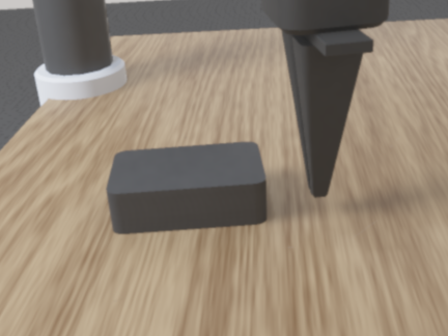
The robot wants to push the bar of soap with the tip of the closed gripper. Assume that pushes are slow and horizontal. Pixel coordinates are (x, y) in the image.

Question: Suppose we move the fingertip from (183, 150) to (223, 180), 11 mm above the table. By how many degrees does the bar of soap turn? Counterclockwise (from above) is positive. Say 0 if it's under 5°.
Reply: -30
